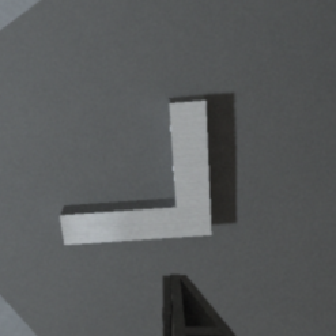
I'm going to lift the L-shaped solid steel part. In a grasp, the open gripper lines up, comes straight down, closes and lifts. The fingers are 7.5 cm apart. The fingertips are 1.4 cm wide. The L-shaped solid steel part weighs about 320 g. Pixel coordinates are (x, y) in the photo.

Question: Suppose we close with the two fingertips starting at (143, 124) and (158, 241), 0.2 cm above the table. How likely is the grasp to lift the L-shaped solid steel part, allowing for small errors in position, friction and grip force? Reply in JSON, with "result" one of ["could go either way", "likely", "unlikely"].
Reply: {"result": "likely"}
